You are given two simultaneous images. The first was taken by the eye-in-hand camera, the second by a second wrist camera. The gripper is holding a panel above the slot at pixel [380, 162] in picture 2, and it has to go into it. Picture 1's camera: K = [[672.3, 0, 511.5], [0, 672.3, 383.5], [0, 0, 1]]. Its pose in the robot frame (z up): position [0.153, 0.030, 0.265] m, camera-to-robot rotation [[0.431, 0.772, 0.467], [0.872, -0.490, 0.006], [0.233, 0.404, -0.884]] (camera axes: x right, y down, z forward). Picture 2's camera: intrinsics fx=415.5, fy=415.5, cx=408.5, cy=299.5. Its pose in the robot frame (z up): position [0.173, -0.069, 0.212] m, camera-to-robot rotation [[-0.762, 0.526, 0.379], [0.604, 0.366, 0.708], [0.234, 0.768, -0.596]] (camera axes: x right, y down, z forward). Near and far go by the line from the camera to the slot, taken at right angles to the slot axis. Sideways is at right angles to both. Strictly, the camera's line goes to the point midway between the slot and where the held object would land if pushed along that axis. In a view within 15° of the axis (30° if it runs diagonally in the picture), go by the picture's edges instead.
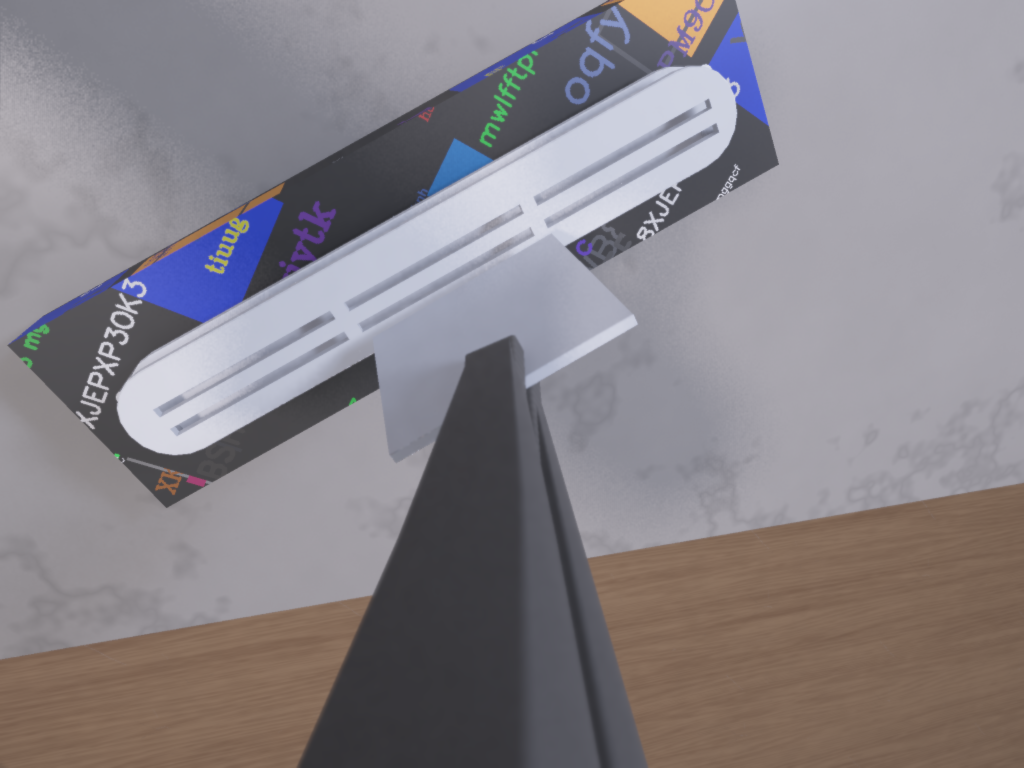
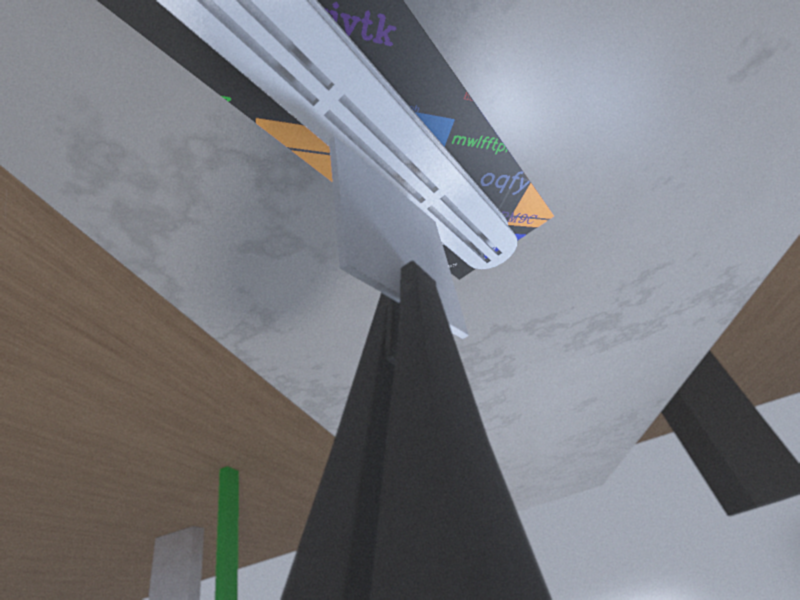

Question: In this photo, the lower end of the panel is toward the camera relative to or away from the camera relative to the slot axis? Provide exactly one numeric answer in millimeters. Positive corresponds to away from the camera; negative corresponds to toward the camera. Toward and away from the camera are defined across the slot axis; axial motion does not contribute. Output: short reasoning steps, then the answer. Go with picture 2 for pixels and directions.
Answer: Picture 2: leading end at (388, 185), slot at (380, 162)
Picture 1: leading end at (463, 289), slot at (446, 279)
Let g be the gap along the axis, d the offset away from picture 2's camera, and s the offset to the right in picture 2
s ≈ -0.1 mm
In picture 2 it looks 9.7 mm out along the axis: 0.57 g + 0.82 d = 9.7
In picture 1 it looks 3.2 mm across the axis (right is positive): 0.91 d + 0.41 s = 3.2
Solving: g = 11.9 mm, d = 3.6 mm
Answer: 3.6
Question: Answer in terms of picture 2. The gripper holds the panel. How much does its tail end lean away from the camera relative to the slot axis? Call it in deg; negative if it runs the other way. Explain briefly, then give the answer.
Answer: Leading end at (388, 185)
30 mm back along its center line: (398, 235)
If it were straight, that would be at (404, 233)
The difference has a component of 0.1 px away from the camera
At about 1.9 px/mm, that's 0.1 / 1.9 = 0.1 mm
Its tail end leans asin(0.1 / 30) = 0° that way
Answer: 0
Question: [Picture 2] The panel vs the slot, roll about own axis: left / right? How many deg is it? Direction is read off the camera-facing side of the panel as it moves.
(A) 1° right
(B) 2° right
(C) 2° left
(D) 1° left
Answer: C
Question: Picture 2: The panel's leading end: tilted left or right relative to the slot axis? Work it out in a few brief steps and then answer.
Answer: Leading end at (388, 185)
30 mm back along its center line: (398, 235)
If it were straight, that would be at (404, 233)
The difference has a component of 6.1 px left
At about 2.64 px/mm, that's 6.1 / 2.64 = 2.3 mm
Its tail end leans asin(2.3 / 30) = 4° that way, so its leading end points right
Answer: Right
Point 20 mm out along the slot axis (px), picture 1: (456, 297)
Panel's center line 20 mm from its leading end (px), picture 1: (475, 314)
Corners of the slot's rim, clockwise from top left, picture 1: (357, 324), (530, 226), (534, 235), (362, 332)
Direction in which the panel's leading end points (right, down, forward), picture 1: [-0.23, -0.47, 0.85]
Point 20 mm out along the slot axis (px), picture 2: (390, 190)
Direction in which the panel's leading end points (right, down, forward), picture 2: [-0.16, -0.79, 0.59]
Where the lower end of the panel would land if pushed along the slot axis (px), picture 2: (383, 169)
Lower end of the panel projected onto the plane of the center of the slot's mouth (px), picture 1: (457, 279)
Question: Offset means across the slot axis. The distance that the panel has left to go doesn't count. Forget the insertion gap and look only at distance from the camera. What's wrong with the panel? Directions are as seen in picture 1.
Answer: Too far from the camera.
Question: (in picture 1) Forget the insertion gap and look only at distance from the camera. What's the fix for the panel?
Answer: Move it toward the camera.
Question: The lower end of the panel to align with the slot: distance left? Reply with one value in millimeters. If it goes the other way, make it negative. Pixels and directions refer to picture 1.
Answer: 3.2
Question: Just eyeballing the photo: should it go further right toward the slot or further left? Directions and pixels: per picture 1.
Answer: It should go further left.
